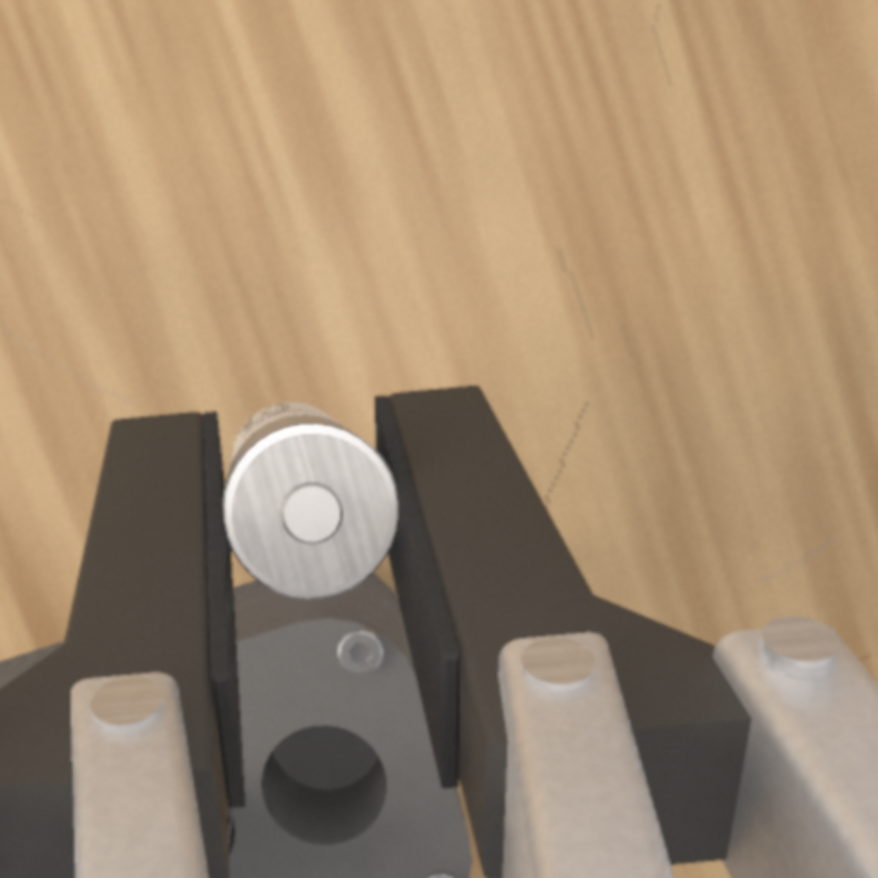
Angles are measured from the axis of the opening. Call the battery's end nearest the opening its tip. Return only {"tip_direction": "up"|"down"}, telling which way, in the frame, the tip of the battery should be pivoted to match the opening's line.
{"tip_direction": "up"}
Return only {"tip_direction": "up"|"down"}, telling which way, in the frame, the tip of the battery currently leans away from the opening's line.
{"tip_direction": "down"}
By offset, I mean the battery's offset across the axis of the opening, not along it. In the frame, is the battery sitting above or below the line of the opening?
Above
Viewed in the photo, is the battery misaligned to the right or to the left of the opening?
Left
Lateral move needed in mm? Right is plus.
4 mm
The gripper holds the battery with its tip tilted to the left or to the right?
The tip is tilted to the left.
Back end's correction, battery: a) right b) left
b
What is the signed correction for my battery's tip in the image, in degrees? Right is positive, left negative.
4.2°
